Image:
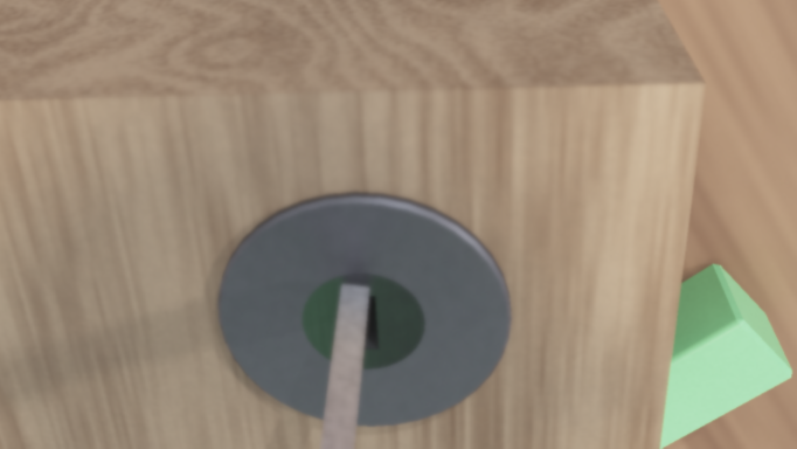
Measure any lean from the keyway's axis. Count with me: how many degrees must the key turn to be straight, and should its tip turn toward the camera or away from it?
3 degrees, away from the camera.
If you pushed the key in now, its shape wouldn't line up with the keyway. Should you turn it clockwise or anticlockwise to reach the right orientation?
Turn it anticlockwise.
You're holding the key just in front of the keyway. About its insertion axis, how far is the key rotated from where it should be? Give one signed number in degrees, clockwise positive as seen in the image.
+9°
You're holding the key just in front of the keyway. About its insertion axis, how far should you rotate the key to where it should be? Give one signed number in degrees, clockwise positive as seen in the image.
-9°
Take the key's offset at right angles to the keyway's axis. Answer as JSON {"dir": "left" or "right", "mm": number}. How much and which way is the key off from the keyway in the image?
{"dir": "left", "mm": 1.2}
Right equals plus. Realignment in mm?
1.2 mm
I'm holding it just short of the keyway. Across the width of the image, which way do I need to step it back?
To the right.
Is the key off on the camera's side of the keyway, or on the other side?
the camera's side
